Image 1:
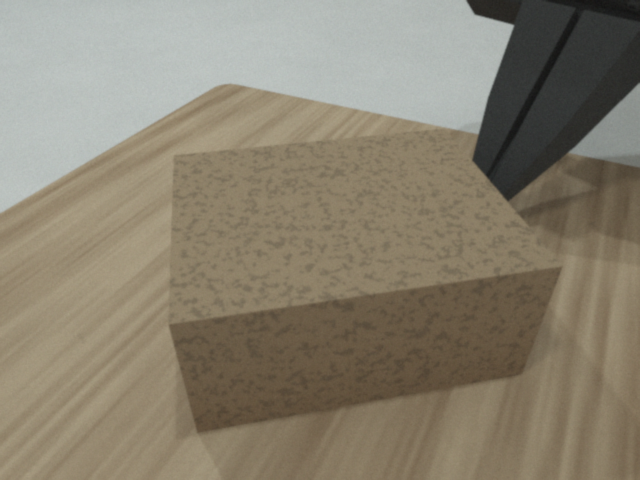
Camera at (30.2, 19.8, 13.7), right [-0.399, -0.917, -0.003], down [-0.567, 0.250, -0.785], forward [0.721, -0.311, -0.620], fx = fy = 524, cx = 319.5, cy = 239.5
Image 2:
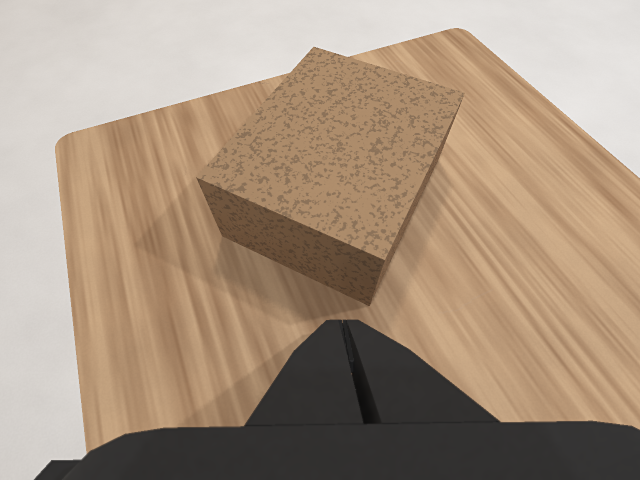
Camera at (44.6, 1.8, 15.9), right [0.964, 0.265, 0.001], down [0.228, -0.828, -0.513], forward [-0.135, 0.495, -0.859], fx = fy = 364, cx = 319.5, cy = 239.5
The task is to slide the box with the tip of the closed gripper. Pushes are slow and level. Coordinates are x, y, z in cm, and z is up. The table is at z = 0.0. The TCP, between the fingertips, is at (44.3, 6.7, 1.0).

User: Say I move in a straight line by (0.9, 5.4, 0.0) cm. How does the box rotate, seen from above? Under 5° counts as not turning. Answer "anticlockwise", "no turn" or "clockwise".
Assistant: anticlockwise

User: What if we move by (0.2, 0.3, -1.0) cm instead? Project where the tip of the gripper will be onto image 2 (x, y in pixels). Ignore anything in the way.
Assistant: (346, 325)

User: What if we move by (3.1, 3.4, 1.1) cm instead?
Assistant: (432, 261)
